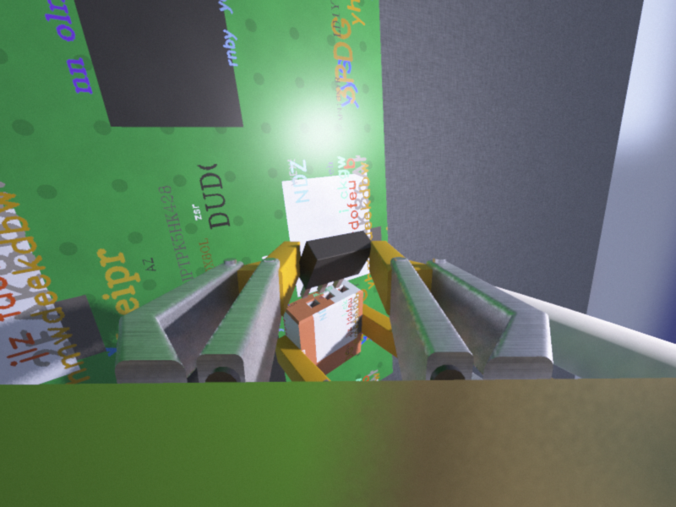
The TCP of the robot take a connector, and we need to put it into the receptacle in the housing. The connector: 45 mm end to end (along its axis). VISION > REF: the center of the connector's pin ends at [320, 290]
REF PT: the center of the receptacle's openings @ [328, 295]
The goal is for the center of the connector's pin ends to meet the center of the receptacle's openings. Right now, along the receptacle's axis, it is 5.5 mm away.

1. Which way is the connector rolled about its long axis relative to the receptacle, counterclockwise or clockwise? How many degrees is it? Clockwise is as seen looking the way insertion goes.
clockwise, 6°

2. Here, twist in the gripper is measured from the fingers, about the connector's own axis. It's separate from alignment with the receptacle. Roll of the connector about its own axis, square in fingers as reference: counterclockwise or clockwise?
counterclockwise

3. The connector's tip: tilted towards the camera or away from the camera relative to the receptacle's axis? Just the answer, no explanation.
away

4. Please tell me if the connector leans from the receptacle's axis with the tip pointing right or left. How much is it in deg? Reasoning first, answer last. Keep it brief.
Tip at [320, 290]
30 mm back along its center line: [333, 261]
If it were straight, that would be at [318, 249]
The difference has a component of 15.1 px right
At about 1.74 px/mm, that's 15.1 / 1.74 = 8.7 mm
Its rear end leans asin(8.7 / 30) = 17° that way, so its tip points left
=> left, 17°
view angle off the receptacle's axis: 52°
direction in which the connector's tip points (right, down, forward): [-0.30, 0.64, 0.71]
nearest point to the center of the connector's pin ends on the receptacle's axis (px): [328, 288]
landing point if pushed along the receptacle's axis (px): [320, 297]
